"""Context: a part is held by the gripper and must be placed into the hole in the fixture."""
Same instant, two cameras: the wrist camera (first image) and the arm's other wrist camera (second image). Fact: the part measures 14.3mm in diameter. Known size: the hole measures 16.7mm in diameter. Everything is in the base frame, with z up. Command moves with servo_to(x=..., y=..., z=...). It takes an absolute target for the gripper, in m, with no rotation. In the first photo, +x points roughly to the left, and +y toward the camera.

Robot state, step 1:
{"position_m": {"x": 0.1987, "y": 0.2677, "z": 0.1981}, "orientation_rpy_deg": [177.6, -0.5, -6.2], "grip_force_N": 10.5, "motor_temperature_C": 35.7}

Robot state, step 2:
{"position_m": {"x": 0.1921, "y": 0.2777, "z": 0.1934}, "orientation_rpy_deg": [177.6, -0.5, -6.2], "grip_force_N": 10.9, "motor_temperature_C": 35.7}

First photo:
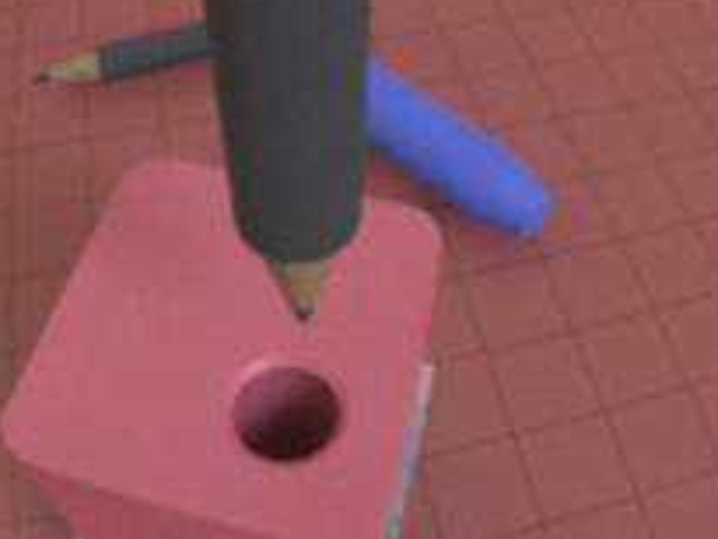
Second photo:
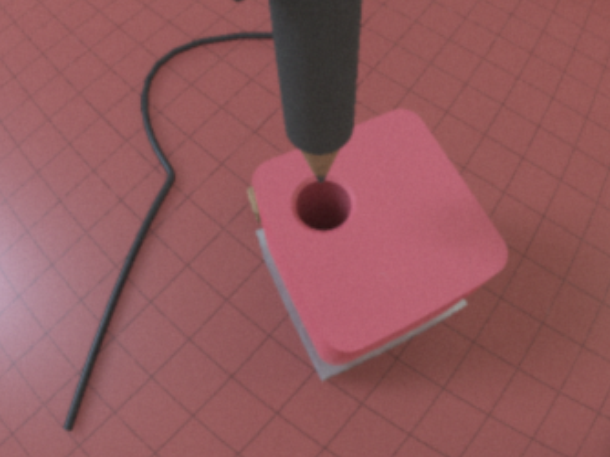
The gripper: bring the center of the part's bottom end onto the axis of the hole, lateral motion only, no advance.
servo_to(x=0.1959, y=0.2792, z=0.1934)
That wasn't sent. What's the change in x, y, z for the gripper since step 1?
{"x": -0.0066, "y": 0.0100, "z": -0.0047}
